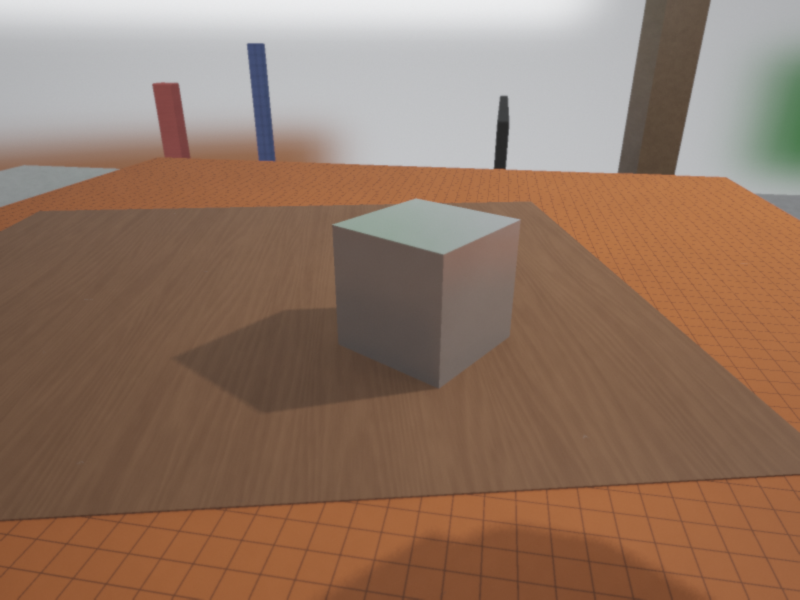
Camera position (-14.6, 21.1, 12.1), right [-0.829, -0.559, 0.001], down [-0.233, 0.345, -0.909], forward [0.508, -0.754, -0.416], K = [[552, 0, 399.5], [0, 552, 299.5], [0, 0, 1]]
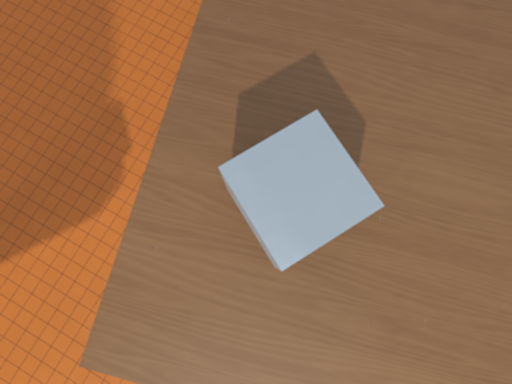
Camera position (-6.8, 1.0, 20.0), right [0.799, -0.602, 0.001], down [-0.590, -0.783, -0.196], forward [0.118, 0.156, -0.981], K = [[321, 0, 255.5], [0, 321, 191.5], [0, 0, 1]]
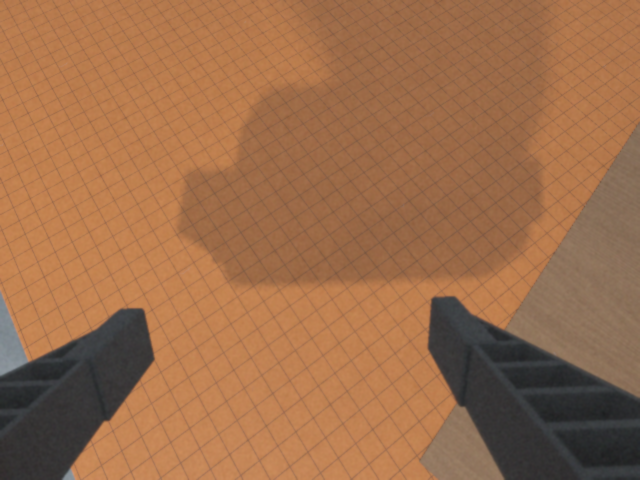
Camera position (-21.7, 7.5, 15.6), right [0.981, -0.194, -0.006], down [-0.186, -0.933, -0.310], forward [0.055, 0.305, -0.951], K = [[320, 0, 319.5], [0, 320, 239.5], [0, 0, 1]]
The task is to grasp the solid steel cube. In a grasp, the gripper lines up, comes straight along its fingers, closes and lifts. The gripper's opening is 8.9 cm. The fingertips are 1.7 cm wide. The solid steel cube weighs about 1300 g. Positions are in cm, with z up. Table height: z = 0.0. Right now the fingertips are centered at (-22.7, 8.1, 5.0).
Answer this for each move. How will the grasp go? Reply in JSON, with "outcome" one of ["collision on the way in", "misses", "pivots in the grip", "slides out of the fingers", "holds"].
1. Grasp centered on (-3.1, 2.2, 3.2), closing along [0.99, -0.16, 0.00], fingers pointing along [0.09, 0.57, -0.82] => {"outcome": "holds"}
